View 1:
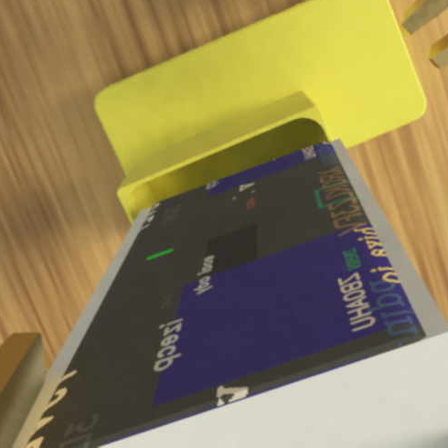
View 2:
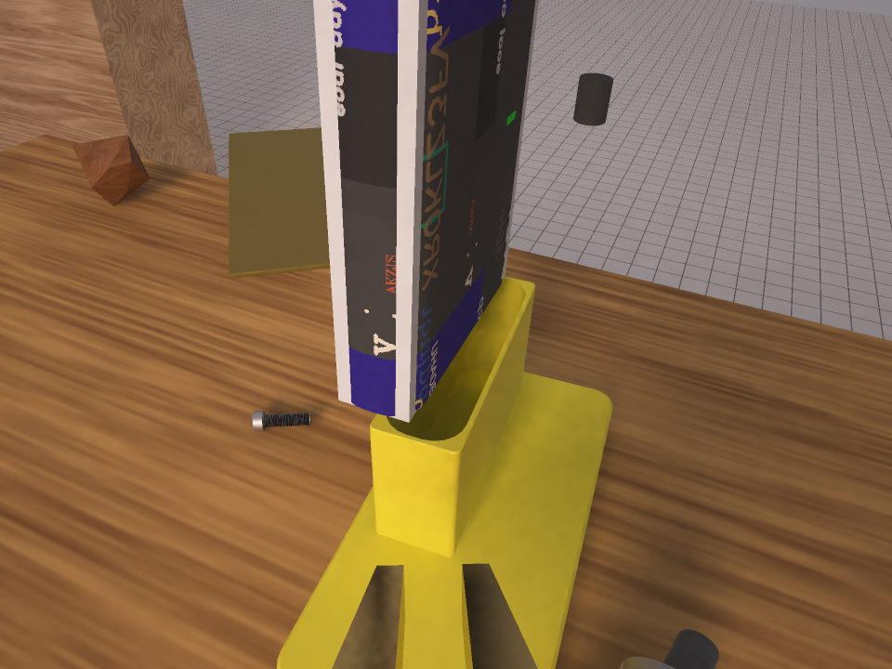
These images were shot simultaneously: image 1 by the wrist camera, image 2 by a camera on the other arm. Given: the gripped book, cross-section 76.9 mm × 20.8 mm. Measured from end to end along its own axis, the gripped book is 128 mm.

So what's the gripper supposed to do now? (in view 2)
Swing the gripped book's tail end 2.3 degrees toward the camera, pivoting on its tip. Roll it 2.1 degrees counterclockwise, as seen from its tail end. Shift the gripped book 9.0 mm right and 1.9 mm away from the camera. Then guide it straight in.
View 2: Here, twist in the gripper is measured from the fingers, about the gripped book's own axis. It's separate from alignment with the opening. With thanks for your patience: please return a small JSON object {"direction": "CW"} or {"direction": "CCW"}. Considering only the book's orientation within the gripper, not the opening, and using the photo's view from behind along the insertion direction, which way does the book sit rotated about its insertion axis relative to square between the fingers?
{"direction": "CCW"}
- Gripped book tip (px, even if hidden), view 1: (249, 198)
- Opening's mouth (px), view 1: (229, 177)
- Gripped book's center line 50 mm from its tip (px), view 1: (246, 254)
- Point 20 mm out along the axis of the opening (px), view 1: (228, 194)
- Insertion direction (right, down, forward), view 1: [-0.02, -0.18, 0.98]
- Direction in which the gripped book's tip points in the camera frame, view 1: [0.02, -0.19, 0.98]
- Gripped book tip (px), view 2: (433, 329)
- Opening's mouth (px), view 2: (463, 345)
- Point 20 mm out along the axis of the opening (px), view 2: (467, 288)
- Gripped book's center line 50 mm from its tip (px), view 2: (441, 157)
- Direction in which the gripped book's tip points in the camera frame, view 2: [-0.05, 0.80, 0.60]
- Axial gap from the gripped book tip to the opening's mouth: 6.8 mm
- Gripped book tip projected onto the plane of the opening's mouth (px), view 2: (432, 347)
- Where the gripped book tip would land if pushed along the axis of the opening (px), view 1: (249, 192)
